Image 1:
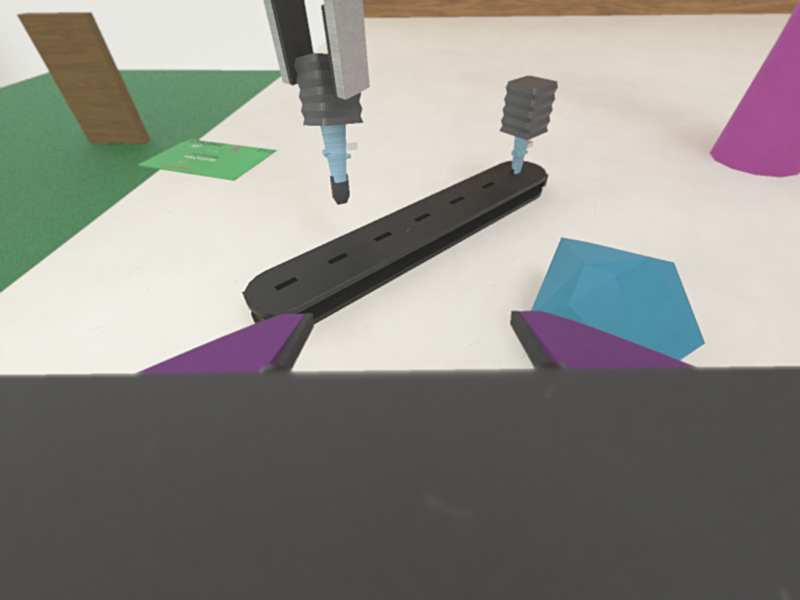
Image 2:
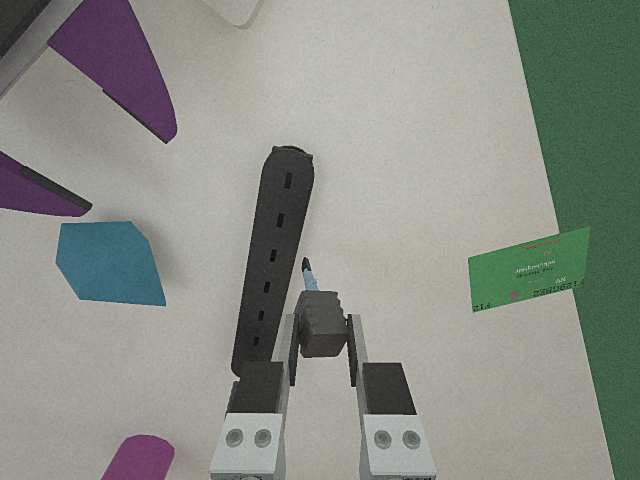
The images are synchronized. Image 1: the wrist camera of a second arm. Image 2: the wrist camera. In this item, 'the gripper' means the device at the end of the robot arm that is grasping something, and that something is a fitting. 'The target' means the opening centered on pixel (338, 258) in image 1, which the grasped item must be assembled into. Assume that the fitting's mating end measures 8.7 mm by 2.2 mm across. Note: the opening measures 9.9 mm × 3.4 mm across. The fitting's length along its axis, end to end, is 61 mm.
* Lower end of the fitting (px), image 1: [342, 203]
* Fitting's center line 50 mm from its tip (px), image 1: [328, 85]
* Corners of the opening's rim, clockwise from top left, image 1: [326, 261], [344, 252], [349, 255], [330, 264]
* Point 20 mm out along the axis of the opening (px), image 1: [331, 220]
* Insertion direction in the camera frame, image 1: [0.02, 0.73, 0.68]
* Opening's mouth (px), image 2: [280, 220]
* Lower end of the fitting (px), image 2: [303, 260]
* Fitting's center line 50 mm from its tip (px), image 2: [321, 327]
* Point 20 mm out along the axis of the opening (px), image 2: [277, 234]
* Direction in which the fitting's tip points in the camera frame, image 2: [-0.21, -0.62, 0.75]
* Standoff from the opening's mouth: 13 mm
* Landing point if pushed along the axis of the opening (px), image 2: [304, 249]
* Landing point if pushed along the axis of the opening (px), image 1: [345, 227]

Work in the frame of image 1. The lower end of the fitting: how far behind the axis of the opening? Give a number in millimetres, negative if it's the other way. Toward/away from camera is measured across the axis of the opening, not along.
25

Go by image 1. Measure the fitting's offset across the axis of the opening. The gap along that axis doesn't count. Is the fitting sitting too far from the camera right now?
Yes

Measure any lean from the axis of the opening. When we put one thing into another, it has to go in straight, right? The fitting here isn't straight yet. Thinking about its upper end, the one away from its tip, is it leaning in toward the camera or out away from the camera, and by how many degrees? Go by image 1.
Out away from the camera, 16 degrees.

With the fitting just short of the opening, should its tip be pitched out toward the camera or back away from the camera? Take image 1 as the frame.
Back away from the camera

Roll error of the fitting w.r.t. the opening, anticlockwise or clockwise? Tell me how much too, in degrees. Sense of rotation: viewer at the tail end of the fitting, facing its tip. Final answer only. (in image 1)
Clockwise, 2°

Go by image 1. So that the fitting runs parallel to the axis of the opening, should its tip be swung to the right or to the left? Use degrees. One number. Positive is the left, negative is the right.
-2

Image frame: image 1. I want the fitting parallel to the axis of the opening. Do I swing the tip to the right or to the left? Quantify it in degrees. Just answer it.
Right, 2°

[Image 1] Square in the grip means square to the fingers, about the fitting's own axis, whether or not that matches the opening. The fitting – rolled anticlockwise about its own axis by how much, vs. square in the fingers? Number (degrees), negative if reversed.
-17
